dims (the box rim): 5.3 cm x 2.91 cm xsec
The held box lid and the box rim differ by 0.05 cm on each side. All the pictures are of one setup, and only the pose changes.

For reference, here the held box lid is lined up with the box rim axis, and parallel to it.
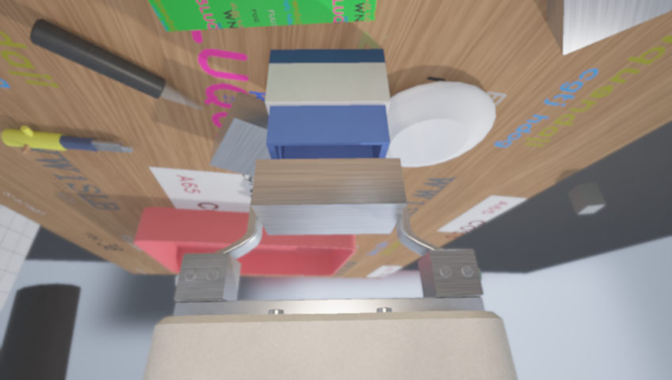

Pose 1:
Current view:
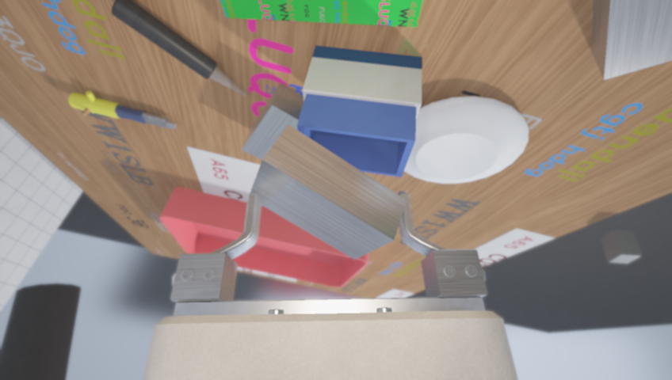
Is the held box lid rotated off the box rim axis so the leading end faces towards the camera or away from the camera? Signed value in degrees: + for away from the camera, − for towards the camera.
+4
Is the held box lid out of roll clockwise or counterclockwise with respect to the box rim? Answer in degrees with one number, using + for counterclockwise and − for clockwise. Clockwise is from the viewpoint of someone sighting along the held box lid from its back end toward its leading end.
-22
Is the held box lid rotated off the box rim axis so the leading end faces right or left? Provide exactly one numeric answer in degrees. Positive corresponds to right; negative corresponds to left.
+14

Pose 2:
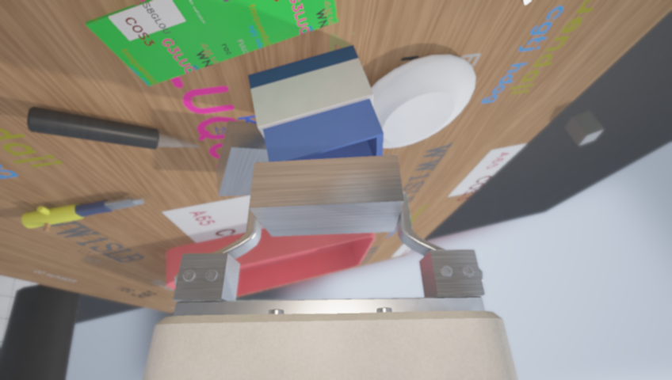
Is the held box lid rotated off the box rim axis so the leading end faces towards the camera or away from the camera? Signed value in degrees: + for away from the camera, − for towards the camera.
+2
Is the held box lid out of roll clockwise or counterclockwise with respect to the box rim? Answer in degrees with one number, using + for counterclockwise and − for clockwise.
-3
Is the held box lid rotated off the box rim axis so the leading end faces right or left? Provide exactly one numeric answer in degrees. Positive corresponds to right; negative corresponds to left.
+13

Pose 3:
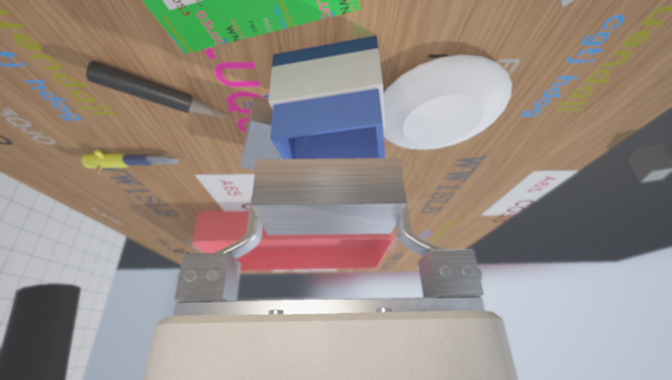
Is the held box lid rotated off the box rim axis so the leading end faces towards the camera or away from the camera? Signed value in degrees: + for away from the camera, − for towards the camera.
0
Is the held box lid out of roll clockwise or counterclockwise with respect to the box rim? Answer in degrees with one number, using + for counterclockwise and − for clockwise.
-11
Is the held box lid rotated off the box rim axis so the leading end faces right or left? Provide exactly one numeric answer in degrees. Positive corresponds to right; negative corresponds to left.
0

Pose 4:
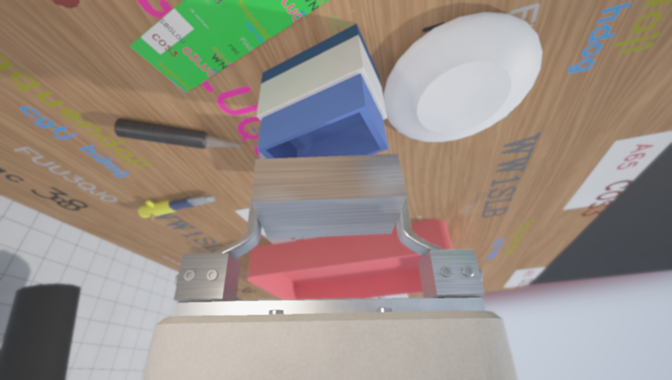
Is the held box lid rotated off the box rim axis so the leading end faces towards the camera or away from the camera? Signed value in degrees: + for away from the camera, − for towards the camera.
-1
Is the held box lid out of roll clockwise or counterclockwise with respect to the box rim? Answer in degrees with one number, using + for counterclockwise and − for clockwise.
-27
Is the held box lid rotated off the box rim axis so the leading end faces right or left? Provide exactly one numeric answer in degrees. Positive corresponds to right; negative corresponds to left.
-1

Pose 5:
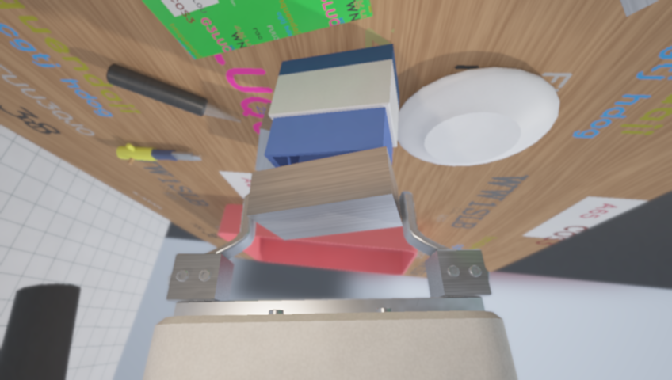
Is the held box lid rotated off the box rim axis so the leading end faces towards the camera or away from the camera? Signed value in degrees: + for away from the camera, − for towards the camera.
+3
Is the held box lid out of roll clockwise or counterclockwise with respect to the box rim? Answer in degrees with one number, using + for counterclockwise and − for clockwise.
+2
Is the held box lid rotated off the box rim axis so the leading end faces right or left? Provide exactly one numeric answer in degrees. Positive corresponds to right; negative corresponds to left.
-8

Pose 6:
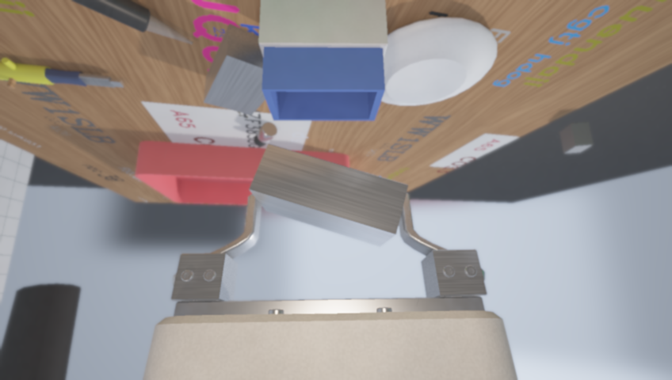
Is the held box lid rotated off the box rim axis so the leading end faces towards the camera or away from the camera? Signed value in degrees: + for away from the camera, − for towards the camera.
+5
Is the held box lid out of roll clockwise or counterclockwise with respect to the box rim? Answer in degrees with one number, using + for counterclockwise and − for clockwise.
+1
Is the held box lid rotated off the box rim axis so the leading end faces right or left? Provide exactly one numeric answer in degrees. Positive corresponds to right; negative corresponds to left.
+18

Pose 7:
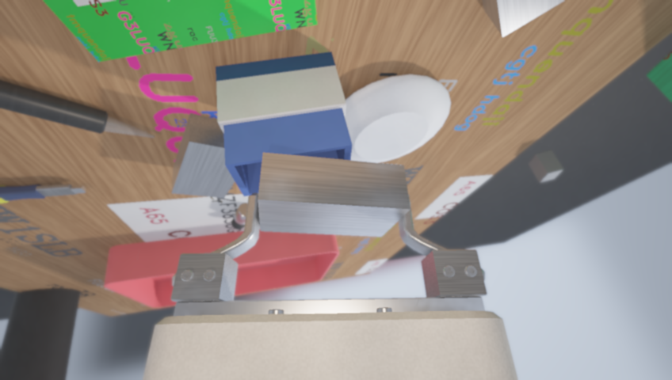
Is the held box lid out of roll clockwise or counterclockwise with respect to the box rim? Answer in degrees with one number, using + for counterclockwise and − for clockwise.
-10
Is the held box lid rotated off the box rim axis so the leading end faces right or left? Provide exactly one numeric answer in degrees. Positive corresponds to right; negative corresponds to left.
+10
